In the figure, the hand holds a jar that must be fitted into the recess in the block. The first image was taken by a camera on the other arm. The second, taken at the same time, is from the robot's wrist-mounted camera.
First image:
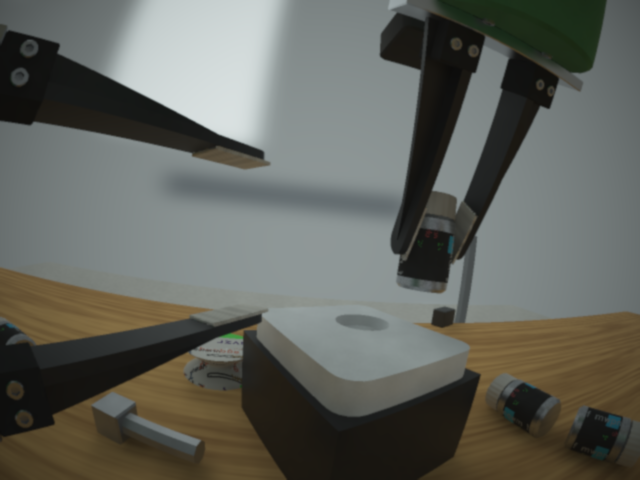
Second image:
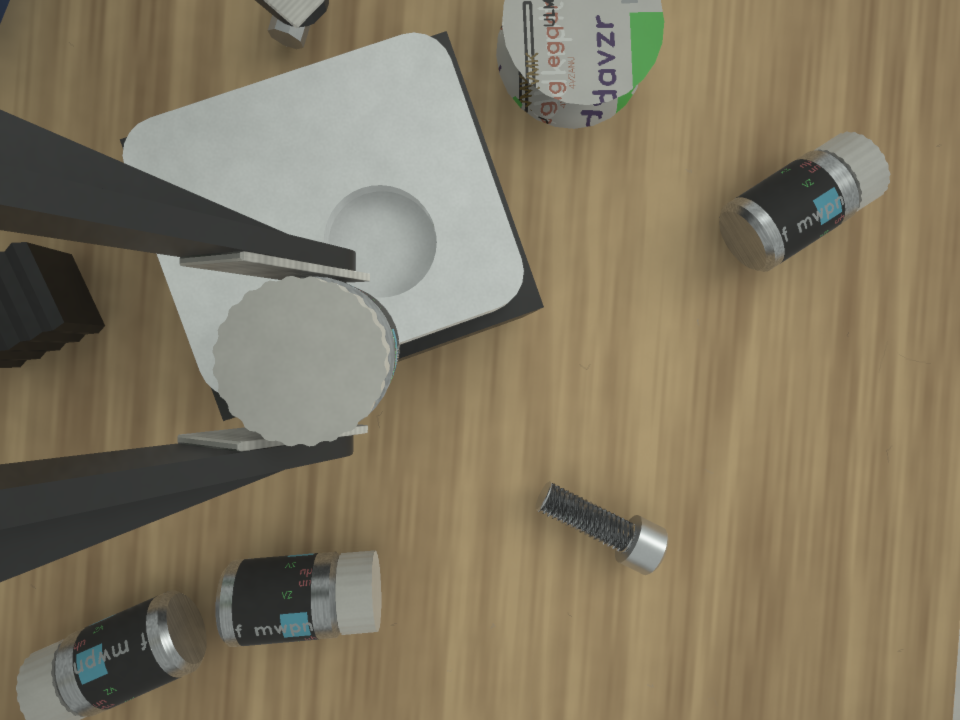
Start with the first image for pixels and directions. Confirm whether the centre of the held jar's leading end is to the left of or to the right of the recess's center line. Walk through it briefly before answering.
Bottom at (420, 289), recess at (362, 321)
Gap along the axis ≈ 20.9 mm
Pushed straight in, it lands at (414, 326)
Its miss has a component of 52.2 px right
Scale that way ≈ 1.81 px/mm
Offset = 52.2 / 1.81 = 28.8 mm
=> Right

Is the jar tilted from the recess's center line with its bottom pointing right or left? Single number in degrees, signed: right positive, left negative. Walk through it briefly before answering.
Bottom at (420, 289)
50 mm back along its center line: (433, 199)
If it were straight, that would be at (430, 197)
The difference has a component of 3.2 px right
At about 1.79 px/mm, that's 3.2 / 1.79 = 1.8 mm
Its top leans asin(1.8 / 50) = 2° that way, so its bottom points left
=> -2

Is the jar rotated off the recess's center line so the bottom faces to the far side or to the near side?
Near side
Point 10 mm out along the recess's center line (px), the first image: (365, 304)
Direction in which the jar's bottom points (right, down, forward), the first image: [-0.15, 0.99, -0.03]
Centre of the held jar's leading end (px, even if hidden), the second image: (339, 346)
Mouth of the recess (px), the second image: (380, 241)
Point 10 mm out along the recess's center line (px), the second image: (376, 234)
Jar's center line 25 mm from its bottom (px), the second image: (324, 352)
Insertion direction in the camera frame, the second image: [-0.05, -0.01, 1.00]
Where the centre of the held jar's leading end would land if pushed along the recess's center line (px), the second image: (351, 347)
